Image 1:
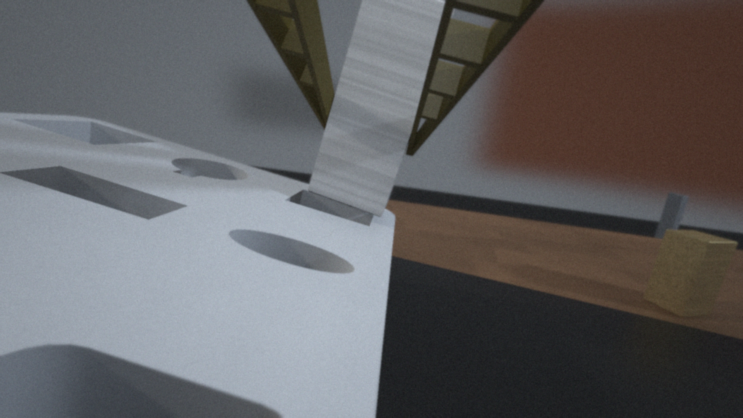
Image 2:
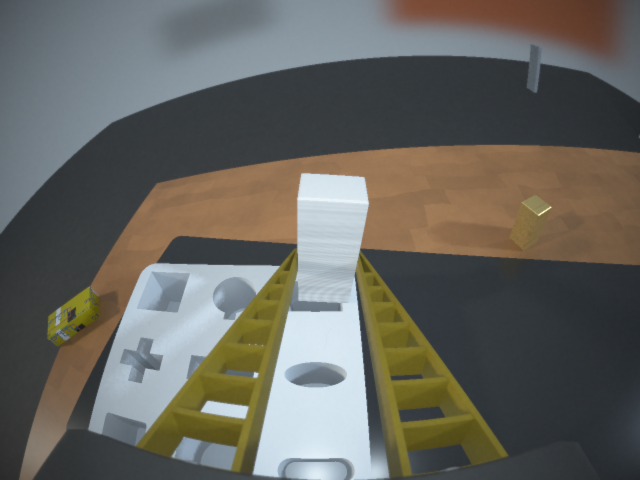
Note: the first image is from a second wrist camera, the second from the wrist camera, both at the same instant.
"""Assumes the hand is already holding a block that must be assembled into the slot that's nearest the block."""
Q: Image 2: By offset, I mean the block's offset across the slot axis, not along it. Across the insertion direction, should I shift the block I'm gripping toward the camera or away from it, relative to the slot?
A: I should shift it toward the camera.
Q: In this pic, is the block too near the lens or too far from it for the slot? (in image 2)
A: Too far
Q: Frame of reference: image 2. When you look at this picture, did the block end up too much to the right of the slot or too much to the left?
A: right
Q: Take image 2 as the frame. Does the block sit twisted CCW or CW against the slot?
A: It sits twisted 2° CW.
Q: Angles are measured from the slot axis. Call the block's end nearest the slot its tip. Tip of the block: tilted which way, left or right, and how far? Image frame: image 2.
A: 2° to the left
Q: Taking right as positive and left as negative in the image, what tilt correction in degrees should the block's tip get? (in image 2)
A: 2°
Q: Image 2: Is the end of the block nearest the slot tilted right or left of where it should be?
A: left
